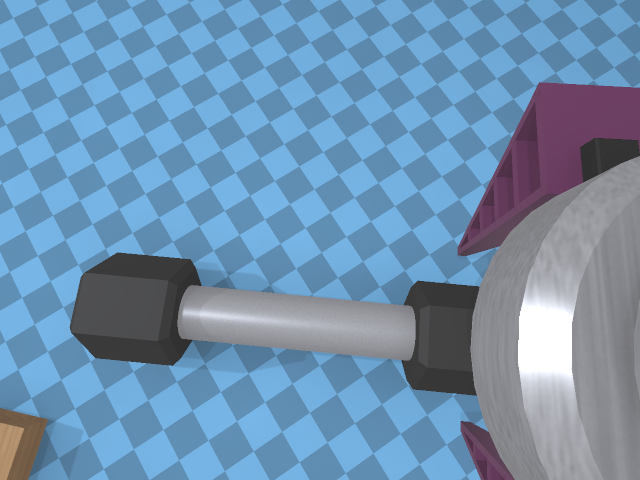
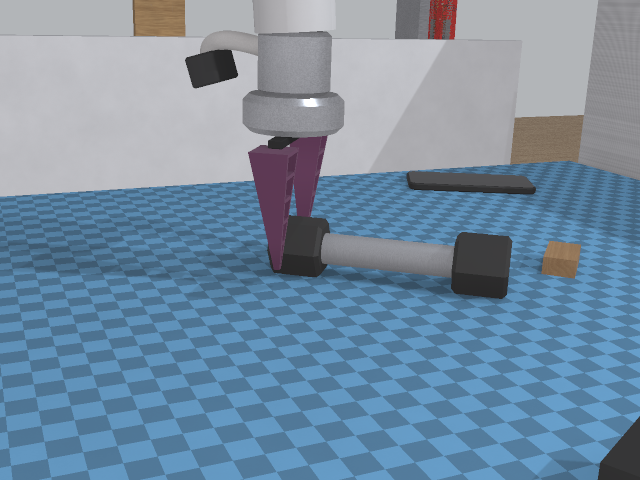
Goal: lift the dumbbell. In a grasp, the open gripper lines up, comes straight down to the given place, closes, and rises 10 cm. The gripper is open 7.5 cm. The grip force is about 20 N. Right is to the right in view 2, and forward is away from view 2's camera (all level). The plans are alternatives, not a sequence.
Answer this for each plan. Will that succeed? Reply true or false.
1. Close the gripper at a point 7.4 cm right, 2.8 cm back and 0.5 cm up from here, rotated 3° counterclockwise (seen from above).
true
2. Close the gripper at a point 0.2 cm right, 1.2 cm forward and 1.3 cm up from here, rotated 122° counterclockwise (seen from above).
false
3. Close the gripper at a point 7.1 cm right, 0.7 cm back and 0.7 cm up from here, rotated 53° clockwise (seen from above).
false
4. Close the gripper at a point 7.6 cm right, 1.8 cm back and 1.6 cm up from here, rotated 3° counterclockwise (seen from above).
false
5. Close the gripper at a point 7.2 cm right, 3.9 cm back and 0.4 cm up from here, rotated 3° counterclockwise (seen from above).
true
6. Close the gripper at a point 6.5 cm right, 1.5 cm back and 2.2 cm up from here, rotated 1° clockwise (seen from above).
false
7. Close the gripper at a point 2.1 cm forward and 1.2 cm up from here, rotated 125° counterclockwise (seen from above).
false
